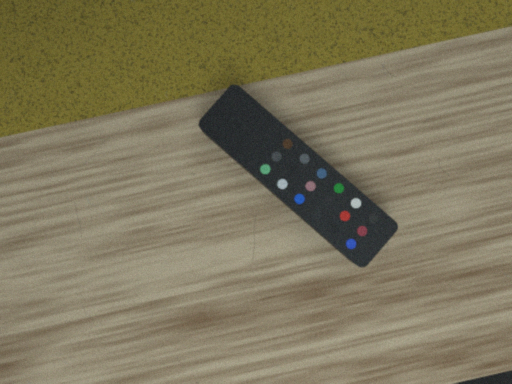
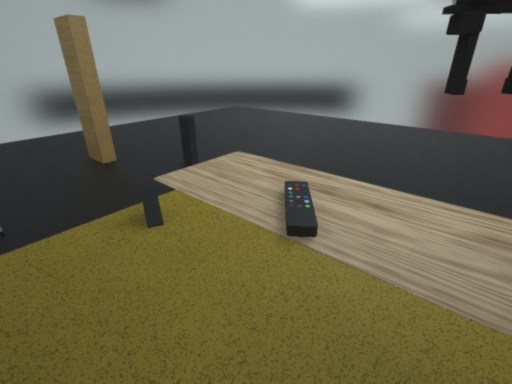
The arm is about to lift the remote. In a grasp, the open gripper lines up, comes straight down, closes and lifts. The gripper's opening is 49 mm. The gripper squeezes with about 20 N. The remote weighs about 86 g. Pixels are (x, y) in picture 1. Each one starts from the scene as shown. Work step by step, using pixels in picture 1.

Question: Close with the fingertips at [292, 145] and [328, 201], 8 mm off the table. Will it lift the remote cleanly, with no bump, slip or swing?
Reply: Way in: a finger hits the remote at [320, 208].
Answer: No.

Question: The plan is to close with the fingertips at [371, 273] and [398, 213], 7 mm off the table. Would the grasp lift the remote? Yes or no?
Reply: Way in: clear.
The fingers overlap it by 10 mm from their tips.
They meet a corner or a slope.
That's too steep for friction to hold.
Answer: No

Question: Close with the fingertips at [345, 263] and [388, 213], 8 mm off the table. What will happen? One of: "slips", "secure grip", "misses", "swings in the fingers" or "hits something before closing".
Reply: Way in: clear.
The fingers overlap it by 9 mm from their tips.
Width at the pads: 41 mm
Once gripped, the pads press on it head-on.
Weight: about 86 g
Center of mass: [296, 176], 70 mm horizontally from the middle of where it's gripped
The pads can hold that.
Answer: secure grip

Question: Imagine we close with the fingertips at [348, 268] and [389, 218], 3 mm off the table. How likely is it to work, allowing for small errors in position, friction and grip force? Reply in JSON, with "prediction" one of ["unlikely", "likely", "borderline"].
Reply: Way in: clear.
The fingers overlap it by 14 mm from their tips.
Width at the pads: 41 mm
Once gripped, the pads press on it head-on.
Weight: about 86 g
Center of mass: [296, 176], 74 mm horizontally from the middle of where it's gripped
The pads can hold that.
Answer: {"prediction": "likely"}

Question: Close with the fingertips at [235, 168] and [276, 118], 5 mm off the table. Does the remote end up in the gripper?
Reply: Way in: clear.
The fingers overlap it by 11 mm from their tips.
Width at the pads: 41 mm
Once gripped, the pads press on it head-on.
Weight: about 86 g
Center of mass: [296, 176], 39 mm horizontally from the middle of where it's gripped
The pads can hold that.
Answer: Yes.

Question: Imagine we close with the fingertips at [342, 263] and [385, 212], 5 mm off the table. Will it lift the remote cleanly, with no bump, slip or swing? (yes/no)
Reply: Way in: clear.
The fingers overlap it by 12 mm from their tips.
Width at the pads: 41 mm
Once gripped, the pads press on it head-on.
Weight: about 86 g
Center of mass: [296, 176], 70 mm horizontally from the middle of where it's gripped
The pads can hold that.
Answer: yes

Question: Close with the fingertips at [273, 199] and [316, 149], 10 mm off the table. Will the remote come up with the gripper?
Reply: Way in: clear.
The fingers overlap it by 7 mm from their tips.
Width at the pads: 41 mm
Once gripped, the pads press on it head-on.
Weight: about 86 g
Center of mass: [296, 176], 2 mm horizontally from the middle of where it's gripped
The pads can hold that.
Answer: Yes.

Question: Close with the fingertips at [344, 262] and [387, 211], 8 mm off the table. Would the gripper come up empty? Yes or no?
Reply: Way in: clear.
The fingers overlap it by 9 mm from their tips.
Width at the pads: 41 mm
Once gripped, the pads press on it head-on.
Weight: about 86 g
Center of mass: [296, 176], 67 mm horizontally from the middle of where it's gripped
The pads can hold that.
Answer: No
